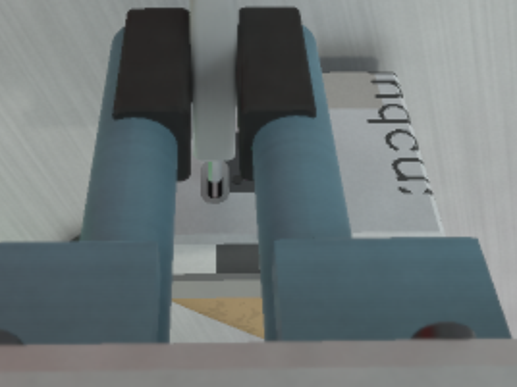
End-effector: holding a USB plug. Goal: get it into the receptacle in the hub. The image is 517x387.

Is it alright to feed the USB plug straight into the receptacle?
Yes. It's lined up and straight, so slide it straight in.

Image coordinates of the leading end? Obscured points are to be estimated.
(214, 165)

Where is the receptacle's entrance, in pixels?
(214, 180)

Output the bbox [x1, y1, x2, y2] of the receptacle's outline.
[207, 163, 222, 198]

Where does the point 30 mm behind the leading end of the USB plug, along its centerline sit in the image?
(213, 31)

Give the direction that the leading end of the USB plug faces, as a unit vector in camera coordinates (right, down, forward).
[0.00, 0.75, 0.66]

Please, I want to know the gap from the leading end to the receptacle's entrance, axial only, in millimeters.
3.9 mm

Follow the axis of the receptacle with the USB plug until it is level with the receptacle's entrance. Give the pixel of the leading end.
(214, 180)

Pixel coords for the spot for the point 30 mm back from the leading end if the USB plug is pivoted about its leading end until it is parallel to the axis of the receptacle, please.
(213, 30)
